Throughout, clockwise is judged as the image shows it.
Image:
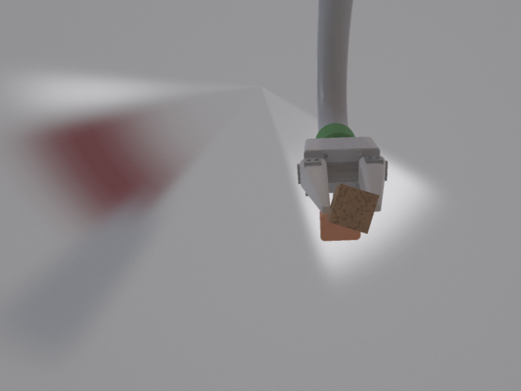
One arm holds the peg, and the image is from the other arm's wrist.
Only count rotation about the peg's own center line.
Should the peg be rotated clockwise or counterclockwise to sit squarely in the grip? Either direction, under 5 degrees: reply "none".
Counterclockwise
